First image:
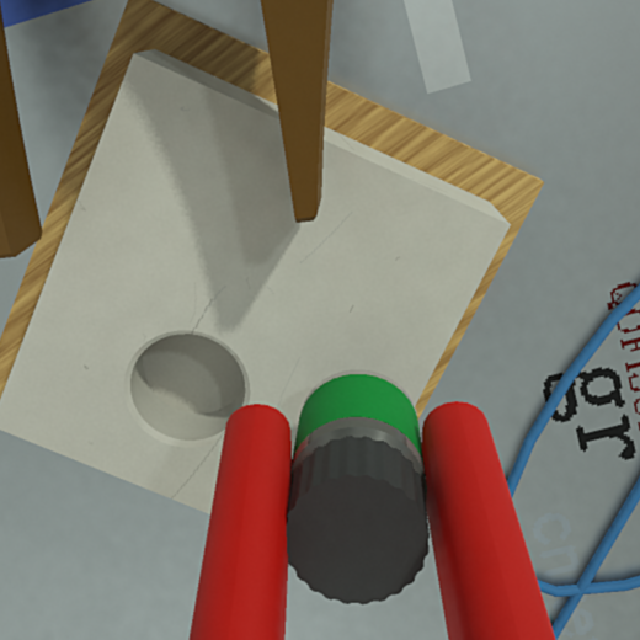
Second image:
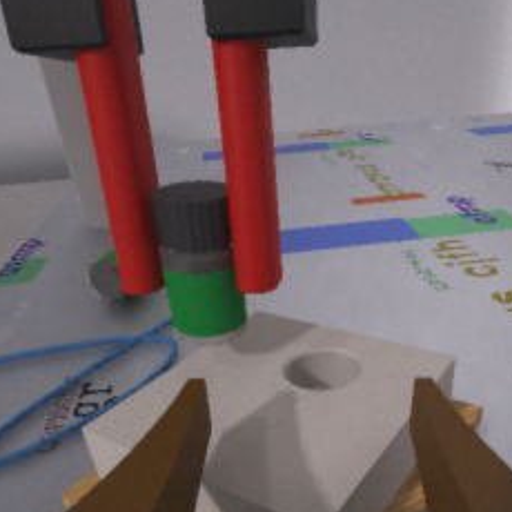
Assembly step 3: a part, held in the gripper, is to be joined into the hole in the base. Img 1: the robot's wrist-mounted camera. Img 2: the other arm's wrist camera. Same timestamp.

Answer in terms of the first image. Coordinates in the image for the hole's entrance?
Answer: (187, 390)
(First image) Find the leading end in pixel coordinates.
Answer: (358, 420)
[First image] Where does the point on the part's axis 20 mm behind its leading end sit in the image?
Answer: (357, 473)
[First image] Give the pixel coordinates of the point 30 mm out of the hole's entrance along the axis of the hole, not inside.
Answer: (159, 465)
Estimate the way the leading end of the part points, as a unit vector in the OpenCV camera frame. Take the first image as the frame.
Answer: [0.06, -0.26, 0.96]
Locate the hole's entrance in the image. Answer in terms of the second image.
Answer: (323, 367)
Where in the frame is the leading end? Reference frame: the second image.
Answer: (211, 331)
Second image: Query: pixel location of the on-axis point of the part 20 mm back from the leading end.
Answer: (203, 266)
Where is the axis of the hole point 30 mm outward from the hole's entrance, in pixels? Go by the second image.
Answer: (317, 269)
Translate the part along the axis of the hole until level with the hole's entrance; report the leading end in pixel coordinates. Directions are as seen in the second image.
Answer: (217, 363)
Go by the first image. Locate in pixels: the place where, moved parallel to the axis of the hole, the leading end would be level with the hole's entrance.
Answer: (356, 396)
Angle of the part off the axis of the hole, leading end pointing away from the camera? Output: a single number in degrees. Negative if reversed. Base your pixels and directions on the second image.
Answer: 1.7
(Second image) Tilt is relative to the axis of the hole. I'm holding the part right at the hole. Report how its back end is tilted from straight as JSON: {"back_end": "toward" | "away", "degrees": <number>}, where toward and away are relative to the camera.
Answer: {"back_end": "toward", "degrees": 1.7}
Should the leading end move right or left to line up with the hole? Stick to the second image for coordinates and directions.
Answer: right
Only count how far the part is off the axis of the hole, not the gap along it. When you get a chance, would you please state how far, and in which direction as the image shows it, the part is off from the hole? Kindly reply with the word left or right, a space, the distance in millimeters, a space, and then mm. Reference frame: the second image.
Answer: left 30.9 mm
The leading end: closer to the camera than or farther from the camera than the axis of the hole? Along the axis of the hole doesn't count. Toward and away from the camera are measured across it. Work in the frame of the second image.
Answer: farther
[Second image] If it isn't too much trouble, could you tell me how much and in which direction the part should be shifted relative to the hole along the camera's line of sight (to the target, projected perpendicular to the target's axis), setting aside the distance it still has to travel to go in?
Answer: 9.1 mm toward the camera
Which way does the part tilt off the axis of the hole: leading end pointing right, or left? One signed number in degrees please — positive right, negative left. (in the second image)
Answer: -2.4
